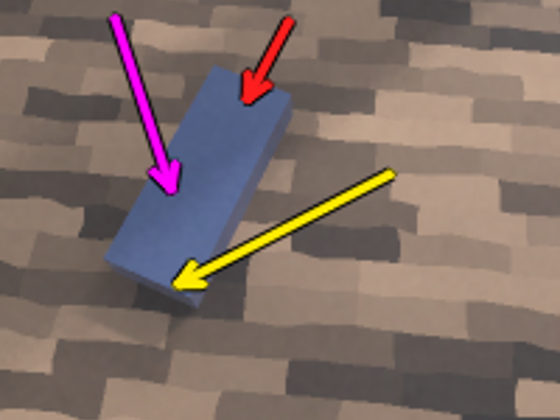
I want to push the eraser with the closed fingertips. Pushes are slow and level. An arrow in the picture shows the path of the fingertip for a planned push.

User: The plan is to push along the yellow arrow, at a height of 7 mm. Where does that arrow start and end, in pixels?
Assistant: From [390, 174] to [178, 284]

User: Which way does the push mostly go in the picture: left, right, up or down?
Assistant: left

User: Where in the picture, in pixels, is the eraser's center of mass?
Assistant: [206, 180]

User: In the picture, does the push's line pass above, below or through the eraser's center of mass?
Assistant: Below it

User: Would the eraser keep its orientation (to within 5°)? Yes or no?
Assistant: No
